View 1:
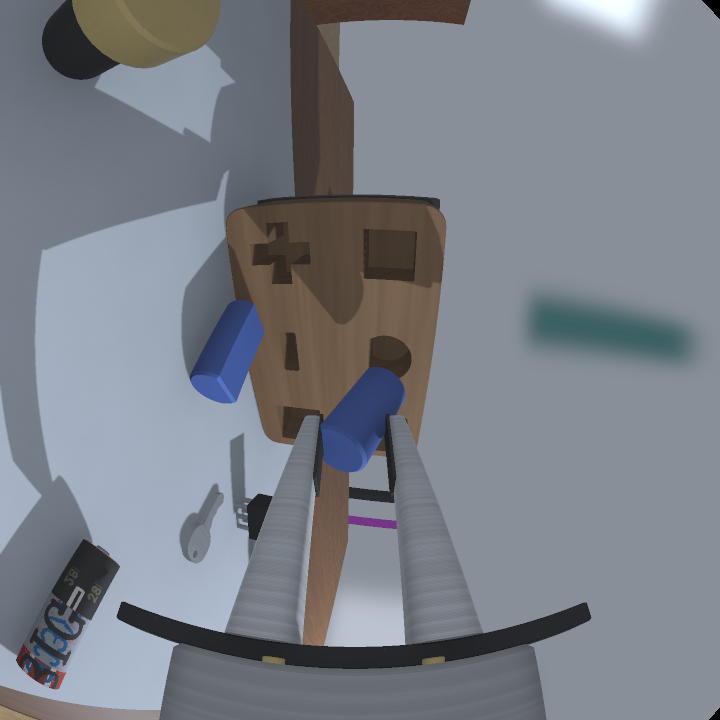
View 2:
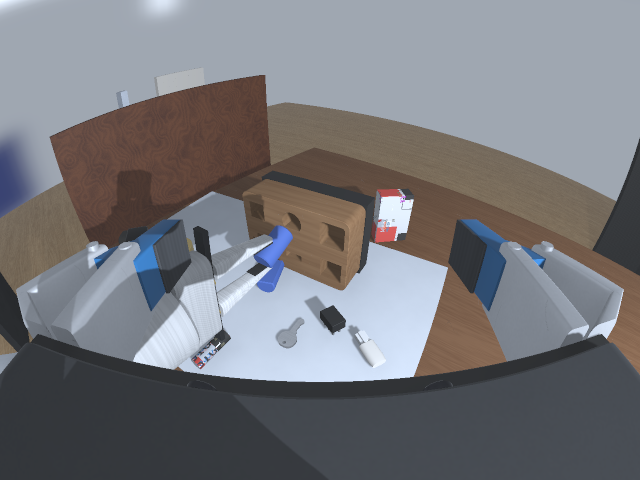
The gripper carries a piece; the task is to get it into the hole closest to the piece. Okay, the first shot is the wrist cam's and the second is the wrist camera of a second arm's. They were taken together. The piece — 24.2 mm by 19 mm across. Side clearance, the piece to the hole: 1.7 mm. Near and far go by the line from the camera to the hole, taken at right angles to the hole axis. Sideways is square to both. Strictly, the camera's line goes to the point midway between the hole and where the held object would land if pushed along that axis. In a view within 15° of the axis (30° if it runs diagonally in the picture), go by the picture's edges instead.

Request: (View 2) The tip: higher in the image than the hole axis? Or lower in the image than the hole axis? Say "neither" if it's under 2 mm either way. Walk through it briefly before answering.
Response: Tip at [284, 232], hole at [291, 222]
Gap along the axis ≈ 19.5 mm
Pushed straight in, it lands at [294, 223]
Its miss has a component of 2.4 px down in the image
Scale that way ≈ 0.85 px/mm
Offset = 2.4 / 0.85 = 2.8 mm
=> lower

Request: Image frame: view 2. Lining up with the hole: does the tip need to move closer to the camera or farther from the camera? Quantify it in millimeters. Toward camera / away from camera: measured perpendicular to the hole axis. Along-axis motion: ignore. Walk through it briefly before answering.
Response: View 2: tip at [284, 232], hole at [291, 222]
View 1: tip at [382, 388], hole at [385, 359]
Let g be the gap along the axis, d the offset away from view 2's camera, and s the offset downward in view 2
s ≈ 2.8 mm
In view 2 it looks 12.8 mm out along the axis: 0.75 g + 0.66 d = 12.8
In view 1 it looks 13.6 mm out along the axis: 0.53 g - 0.52 d + 0.67 s = 13.6
Solving: g = 19.5 mm, d = -2.7 mm
=> farther, 2.7 mm

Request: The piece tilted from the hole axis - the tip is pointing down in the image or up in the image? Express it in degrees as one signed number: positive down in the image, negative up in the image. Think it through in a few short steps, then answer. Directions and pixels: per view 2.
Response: Tip at [284, 232]
30 mm back along its center line: [269, 252]
If it were straight, that would be at [267, 246]
The difference has a component of 5.6 px down in the image
At about 0.93 px/mm, that's 5.6 / 0.93 = 6.0 mm
Its tail end leans asin(6.0 / 30) = 12° that way, so its tip points up in the image
=> -12

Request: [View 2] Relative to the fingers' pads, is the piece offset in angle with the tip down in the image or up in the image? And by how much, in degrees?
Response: up, 27°

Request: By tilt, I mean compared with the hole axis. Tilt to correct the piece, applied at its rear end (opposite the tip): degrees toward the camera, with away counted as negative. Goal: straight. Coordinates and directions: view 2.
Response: 13°

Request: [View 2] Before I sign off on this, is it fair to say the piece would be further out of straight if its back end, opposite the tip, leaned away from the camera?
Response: Yes
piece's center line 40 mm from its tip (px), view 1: [341, 444]
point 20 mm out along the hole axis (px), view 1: [381, 381]
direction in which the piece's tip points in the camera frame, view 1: [0.46, -0.48, 0.75]
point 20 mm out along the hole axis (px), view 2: [281, 231]
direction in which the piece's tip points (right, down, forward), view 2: [0.49, -0.73, 0.48]
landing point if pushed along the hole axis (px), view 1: [385, 365]
